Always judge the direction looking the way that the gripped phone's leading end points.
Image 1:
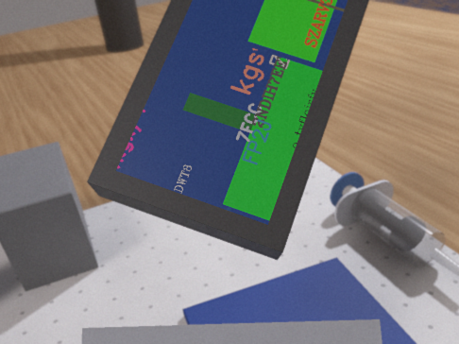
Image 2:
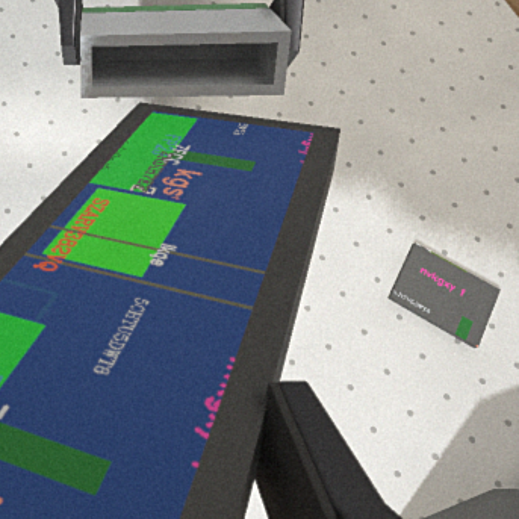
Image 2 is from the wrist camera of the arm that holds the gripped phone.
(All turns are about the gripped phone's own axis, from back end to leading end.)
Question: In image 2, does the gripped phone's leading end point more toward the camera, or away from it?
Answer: Away
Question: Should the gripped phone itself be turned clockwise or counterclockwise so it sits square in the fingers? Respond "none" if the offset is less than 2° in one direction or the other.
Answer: Clockwise
